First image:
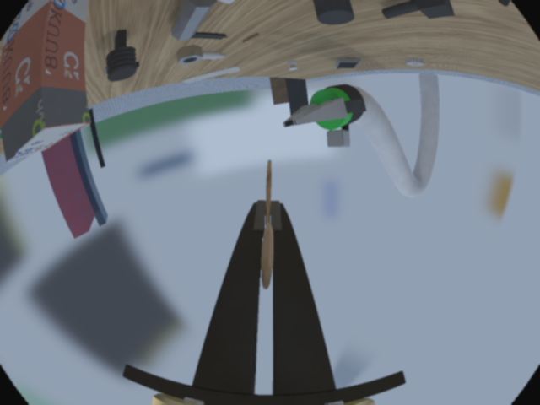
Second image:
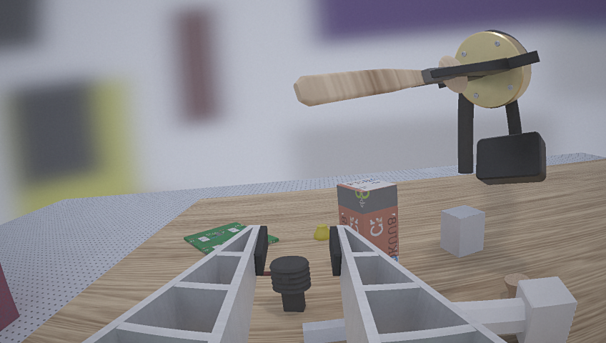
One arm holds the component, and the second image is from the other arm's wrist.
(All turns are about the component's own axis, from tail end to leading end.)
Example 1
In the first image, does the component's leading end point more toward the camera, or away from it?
away

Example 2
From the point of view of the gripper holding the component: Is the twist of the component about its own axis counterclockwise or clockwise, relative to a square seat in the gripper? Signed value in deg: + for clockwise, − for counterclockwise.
5

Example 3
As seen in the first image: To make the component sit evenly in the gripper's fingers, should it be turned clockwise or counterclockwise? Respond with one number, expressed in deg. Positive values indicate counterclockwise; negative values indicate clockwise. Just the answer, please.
5
